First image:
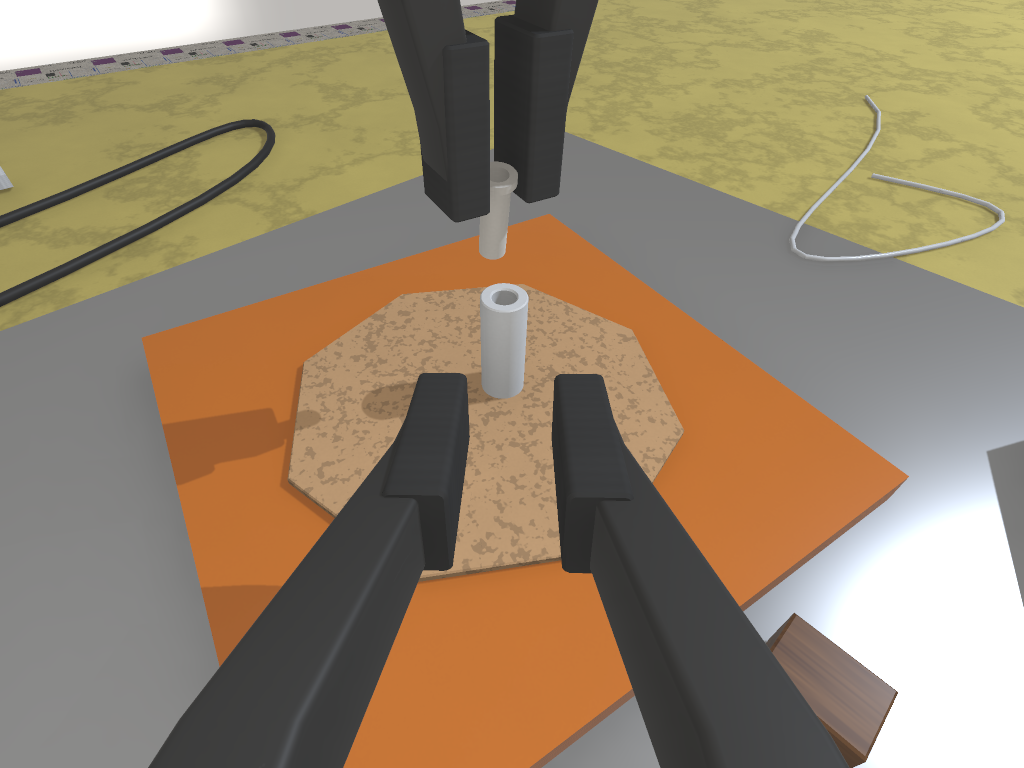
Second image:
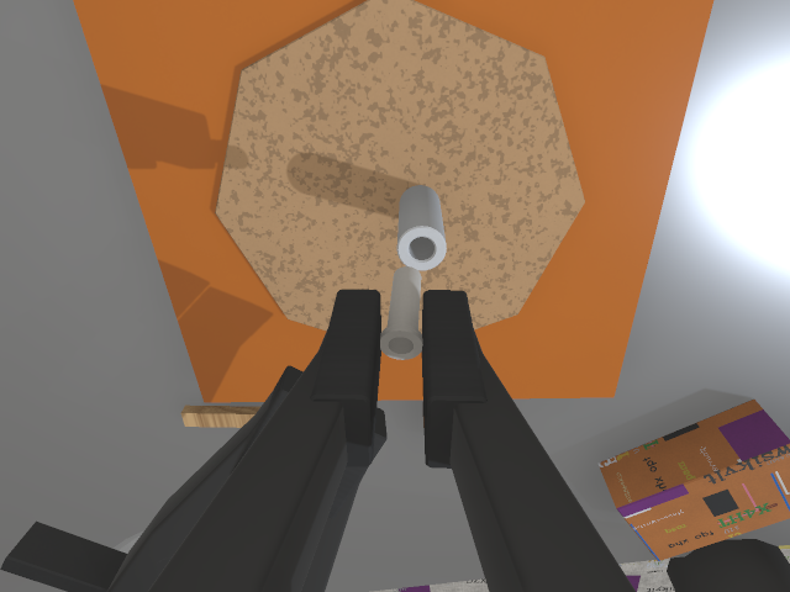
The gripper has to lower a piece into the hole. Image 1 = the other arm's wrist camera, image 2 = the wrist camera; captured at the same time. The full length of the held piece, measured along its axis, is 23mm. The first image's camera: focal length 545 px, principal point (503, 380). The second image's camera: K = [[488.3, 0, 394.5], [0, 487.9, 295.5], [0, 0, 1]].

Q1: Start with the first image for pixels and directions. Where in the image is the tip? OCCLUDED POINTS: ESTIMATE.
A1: (492, 250)

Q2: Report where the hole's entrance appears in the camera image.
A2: (504, 296)

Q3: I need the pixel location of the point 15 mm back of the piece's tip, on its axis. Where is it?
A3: (495, 202)

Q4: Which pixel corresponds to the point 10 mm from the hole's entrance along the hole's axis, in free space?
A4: (504, 265)

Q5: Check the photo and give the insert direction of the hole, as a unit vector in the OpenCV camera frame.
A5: [-0.01, 0.71, 0.71]

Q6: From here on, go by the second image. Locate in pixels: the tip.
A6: (407, 277)

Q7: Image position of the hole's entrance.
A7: (421, 249)

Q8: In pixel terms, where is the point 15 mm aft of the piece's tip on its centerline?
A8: (403, 320)

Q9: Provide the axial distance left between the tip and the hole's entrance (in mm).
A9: 16

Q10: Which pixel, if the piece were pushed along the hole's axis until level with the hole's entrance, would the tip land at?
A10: (407, 249)

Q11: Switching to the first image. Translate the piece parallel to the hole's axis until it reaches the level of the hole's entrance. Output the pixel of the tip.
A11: (492, 300)

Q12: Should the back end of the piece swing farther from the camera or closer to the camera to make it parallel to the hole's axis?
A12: farther

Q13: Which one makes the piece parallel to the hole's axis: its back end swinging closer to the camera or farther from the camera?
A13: farther

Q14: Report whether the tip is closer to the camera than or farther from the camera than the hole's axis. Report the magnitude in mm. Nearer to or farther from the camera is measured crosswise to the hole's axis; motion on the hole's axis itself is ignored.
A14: 2 mm closer

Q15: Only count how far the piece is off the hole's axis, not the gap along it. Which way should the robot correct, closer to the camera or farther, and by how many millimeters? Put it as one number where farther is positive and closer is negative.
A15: +2 mm

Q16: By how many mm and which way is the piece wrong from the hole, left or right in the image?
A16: 3 mm left

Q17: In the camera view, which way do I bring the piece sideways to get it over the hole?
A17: To the right
